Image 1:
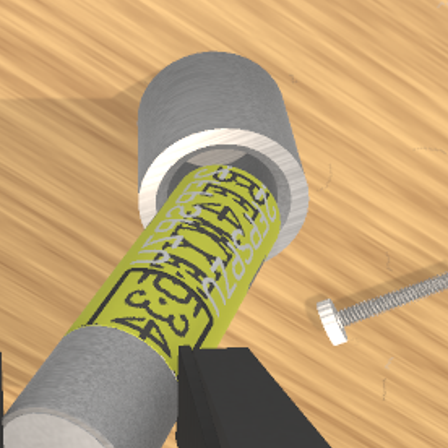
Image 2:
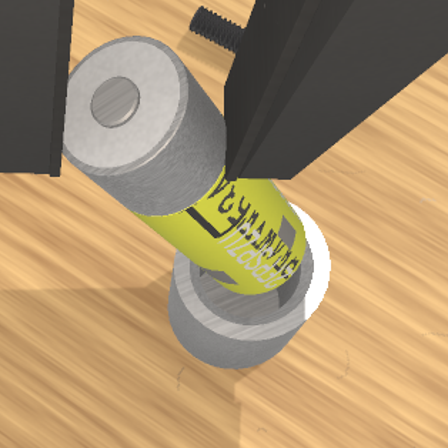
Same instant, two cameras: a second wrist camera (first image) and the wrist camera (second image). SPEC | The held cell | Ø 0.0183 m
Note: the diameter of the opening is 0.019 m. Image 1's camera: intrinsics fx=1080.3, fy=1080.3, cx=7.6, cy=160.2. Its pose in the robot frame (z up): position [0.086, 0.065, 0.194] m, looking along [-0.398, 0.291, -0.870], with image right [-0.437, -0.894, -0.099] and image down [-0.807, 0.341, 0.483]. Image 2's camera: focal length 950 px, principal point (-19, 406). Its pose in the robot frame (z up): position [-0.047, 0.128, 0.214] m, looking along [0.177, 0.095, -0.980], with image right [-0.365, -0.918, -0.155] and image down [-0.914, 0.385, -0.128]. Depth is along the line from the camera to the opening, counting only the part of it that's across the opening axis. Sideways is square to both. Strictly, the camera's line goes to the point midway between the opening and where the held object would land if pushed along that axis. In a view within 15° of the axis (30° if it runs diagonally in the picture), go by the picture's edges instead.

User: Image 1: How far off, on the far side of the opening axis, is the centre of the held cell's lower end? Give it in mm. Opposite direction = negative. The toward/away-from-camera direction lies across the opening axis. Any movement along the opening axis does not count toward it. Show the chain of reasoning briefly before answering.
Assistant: Image 1: leading end at (226, 213), opening at (222, 202)
Image 2: leading end at (255, 246), opening at (251, 266)
Let g be the gap along the axis, d the offset away from image 1's camera, and s the offset to the right in image 1
s ≈ 0.3 mm
In image 1 it looks 1.7 mm out along the axis: 0.52 g + 0.85 d = 1.7
In image 2 it looks 3.6 mm out along the axis: 0.29 g - 0.8 d + 0.52 s = 3.6
Solving: g = 6.5 mm, d = -2.0 mm
So: -2.0
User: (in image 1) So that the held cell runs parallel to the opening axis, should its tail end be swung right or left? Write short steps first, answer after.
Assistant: Leading end at (226, 213)
50 mm back along its center line: (108, 394)
If it were straight, that would be at (257, 421)
The difference has a component of 144.0 px left
At about 7.86 px/mm, that's 144.0 / 7.86 = 18.3 mm
Its tail end leans asin(18.3 / 50) = 21° that way, so its leading end points right
So: Right
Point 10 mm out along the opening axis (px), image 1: (227, 234)
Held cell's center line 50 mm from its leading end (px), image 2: (159, 147)
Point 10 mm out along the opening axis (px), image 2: (257, 251)
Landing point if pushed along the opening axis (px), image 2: (251, 256)
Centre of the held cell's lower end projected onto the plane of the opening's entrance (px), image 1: (223, 193)
